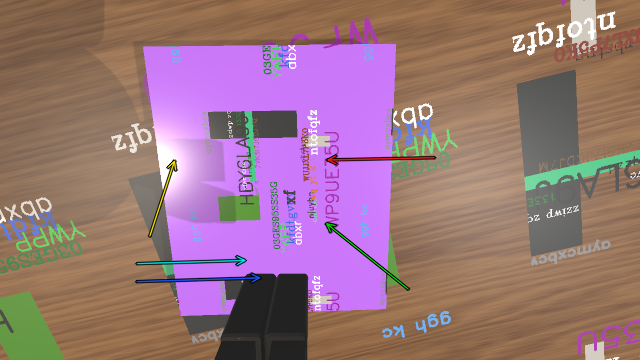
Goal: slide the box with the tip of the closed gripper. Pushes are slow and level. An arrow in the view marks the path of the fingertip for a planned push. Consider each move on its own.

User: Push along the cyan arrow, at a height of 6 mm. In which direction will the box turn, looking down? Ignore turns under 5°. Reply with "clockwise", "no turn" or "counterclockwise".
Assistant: counterclockwise

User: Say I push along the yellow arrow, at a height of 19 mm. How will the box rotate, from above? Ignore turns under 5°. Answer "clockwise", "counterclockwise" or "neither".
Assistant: clockwise

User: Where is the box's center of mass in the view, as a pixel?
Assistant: (280, 186)
